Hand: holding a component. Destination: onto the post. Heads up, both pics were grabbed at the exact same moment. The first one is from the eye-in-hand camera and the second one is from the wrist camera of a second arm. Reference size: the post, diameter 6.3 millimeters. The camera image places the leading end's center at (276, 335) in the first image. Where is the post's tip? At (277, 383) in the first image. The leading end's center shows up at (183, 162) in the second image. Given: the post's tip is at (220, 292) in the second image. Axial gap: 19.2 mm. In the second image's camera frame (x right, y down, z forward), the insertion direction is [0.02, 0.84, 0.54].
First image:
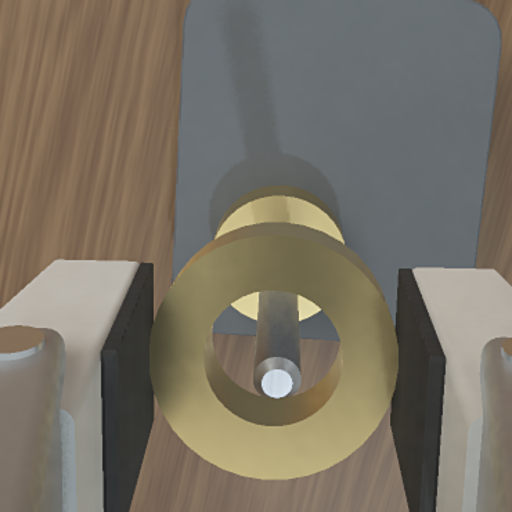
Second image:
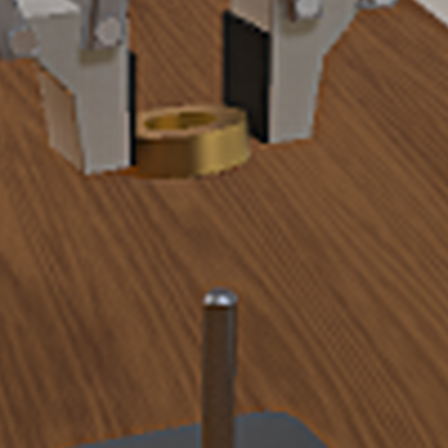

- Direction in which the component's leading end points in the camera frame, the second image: [0.10, 0.89, 0.44]
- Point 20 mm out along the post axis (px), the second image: (222, 185)
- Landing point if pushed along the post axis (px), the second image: (182, 261)
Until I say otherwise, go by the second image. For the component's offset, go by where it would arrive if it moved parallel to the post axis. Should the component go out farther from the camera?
No
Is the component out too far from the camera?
Yes
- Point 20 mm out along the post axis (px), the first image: (275, 474)
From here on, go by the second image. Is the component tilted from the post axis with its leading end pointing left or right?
Right
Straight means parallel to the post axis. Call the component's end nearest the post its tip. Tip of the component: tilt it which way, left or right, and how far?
5° to the left
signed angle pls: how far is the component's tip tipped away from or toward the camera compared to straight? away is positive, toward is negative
-6°
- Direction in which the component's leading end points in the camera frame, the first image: [0.02, -0.08, 1.00]
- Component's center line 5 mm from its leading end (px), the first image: (274, 350)
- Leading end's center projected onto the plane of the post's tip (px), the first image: (277, 269)
